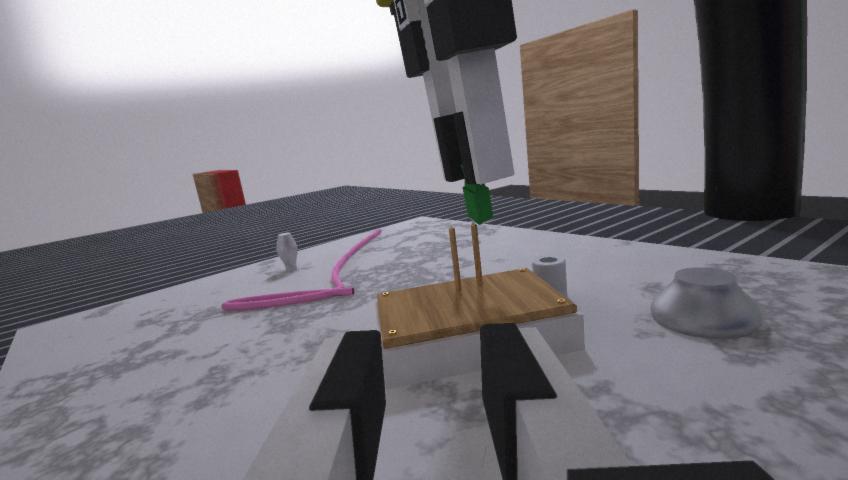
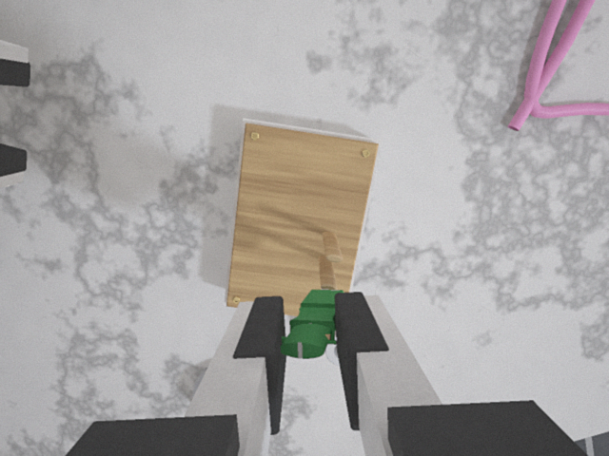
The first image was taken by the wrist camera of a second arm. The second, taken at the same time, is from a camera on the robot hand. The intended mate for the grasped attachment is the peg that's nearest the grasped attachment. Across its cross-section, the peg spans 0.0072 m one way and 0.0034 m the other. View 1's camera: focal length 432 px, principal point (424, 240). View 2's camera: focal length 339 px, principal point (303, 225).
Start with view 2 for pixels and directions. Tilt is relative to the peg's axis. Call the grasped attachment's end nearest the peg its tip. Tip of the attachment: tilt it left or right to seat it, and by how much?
Left by 11°

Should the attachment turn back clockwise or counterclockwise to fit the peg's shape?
clockwise

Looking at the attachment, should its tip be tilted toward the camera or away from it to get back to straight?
toward

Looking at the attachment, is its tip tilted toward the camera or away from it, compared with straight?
away

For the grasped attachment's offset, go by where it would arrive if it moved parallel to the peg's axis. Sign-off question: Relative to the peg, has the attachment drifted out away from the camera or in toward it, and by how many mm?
Out away from the camera, 4.4 mm

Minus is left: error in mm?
-1.3 mm
